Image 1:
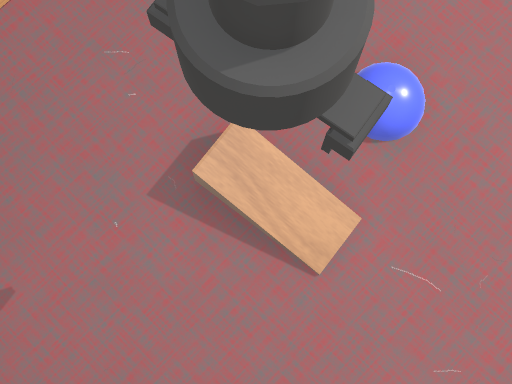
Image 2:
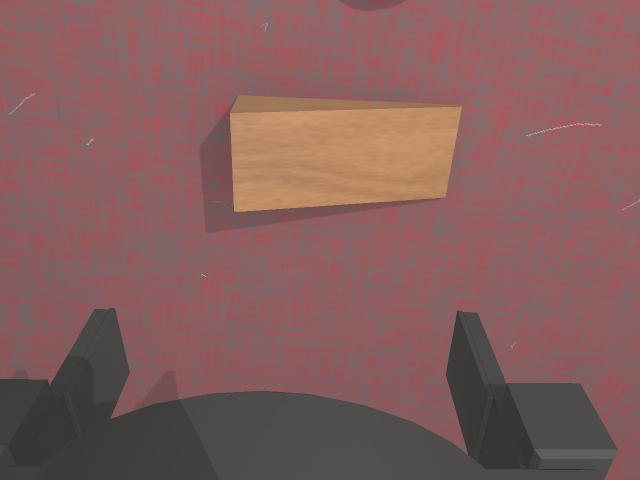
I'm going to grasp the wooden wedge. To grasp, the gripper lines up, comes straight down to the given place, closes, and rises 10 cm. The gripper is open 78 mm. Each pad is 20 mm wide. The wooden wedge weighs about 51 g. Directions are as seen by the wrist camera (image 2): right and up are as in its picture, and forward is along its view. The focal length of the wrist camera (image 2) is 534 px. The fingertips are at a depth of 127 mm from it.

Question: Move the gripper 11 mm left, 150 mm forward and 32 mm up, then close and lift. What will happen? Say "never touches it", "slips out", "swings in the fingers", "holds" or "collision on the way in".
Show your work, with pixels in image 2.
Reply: Open fingertips: (209, 225) and (359, 226)
Their height above the table: 17 mm
Way in: clear.
Between the pads: nothing. They close 2 mm to the side of it.
Answer: never touches it

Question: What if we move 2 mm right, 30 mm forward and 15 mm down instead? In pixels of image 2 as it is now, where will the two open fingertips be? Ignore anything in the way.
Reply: (167, 372) and (432, 374)

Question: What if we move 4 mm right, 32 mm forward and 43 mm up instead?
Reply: (175, 176) and (437, 178)

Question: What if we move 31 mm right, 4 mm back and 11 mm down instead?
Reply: (253, 391) and (590, 394)

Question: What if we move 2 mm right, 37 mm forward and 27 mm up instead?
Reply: (174, 230) and (427, 233)

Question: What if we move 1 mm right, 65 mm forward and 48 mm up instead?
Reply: (193, 172) and (410, 174)

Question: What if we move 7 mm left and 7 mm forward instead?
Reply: (104, 335) and (415, 338)

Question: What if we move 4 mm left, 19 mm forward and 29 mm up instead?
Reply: (135, 221) and (420, 224)

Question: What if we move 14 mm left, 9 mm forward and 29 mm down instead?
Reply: (81, 446) and (386, 448)
